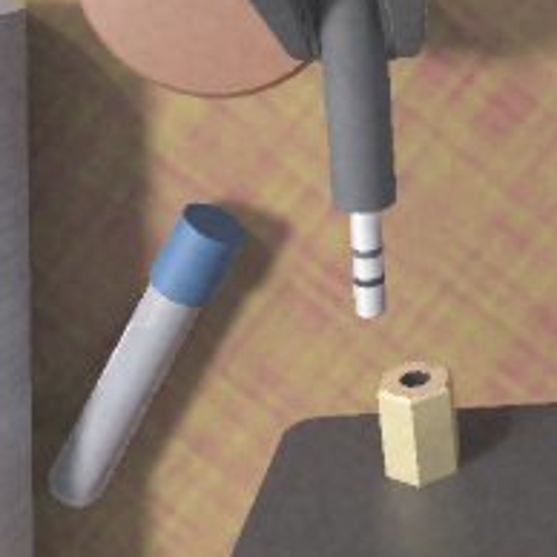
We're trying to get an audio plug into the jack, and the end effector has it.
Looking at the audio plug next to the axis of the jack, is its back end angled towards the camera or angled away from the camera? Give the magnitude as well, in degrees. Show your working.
Tip at (371, 313)
30 mm back along its center line: (355, 64)
If it were straight, that would be at (344, 60)
The difference has a component of 4.6 px towards the camera
At about 1.66 px/mm, that's 4.6 / 1.66 = 2.8 mm
Its back end leans asin(2.8 / 30) = 5° that way, so its tip points away from the camera
So: 5° towards
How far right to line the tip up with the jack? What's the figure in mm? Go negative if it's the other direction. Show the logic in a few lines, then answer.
Tip at (371, 313), jack at (415, 379)
Gap along the axis ≈ 9.5 mm
Pushed straight in, it lands at (380, 391)
Its miss has a component of 36.2 px left
Scale that way ≈ 8.55 px/mm
Offset = 36.2 / 8.55 = 4.2 mm
So: +4.2
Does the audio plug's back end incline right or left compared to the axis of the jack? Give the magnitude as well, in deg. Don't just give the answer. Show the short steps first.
Tip at (371, 313)
30 mm back along its center line: (355, 64)
If it were straight, that would be at (344, 60)
The difference has a component of 11.2 px right
At about 9.03 px/mm, that's 11.2 / 9.03 = 1.2 mm
Its back end leans asin(1.2 / 30) = 2° that way, so its tip points left
So: 2° right
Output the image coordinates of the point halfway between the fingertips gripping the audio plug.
(358, 45)
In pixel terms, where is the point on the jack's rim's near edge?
(416, 387)
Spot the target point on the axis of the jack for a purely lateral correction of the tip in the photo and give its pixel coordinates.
(407, 302)
